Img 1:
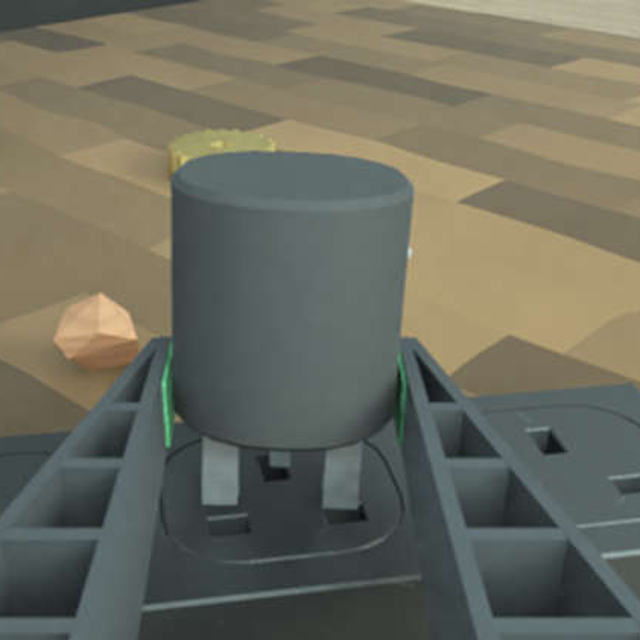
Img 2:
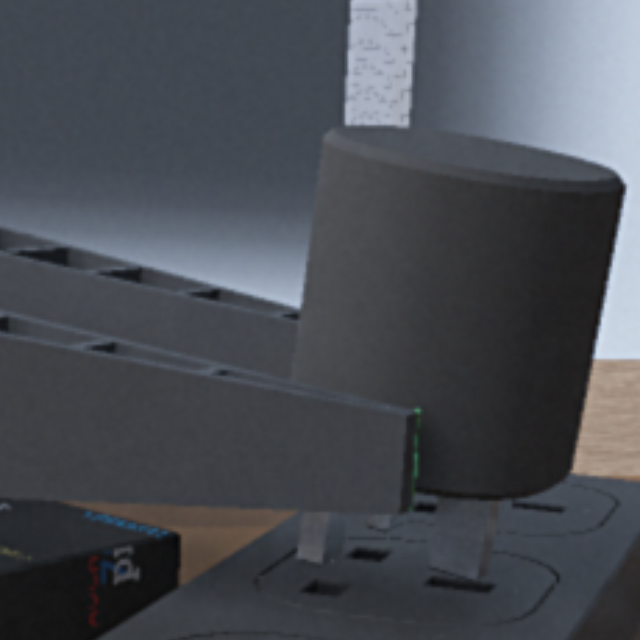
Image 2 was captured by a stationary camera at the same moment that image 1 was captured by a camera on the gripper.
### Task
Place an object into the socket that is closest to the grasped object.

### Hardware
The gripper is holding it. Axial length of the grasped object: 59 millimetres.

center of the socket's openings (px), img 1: (278, 488)
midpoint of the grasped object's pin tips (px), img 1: (279, 477)
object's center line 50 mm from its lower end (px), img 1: (290, 226)
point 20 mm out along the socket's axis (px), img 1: (279, 401)
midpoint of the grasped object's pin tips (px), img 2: (410, 559)
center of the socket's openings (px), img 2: (410, 578)
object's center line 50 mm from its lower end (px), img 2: (466, 219)
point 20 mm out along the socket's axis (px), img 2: (419, 444)
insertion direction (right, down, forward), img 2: [-0.07, 0.96, 0.27]
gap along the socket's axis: 2.9 mm
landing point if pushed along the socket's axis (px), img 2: (409, 578)
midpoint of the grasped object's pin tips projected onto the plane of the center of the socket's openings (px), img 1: (279, 489)

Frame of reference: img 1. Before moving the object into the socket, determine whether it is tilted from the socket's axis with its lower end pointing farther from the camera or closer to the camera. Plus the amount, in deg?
closer, 7°

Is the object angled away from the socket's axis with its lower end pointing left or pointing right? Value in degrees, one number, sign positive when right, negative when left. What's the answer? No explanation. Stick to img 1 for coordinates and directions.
-2

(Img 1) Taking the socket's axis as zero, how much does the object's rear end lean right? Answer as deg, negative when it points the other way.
2

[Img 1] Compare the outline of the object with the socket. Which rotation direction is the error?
Clockwise

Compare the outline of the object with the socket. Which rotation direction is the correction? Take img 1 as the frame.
Counterclockwise
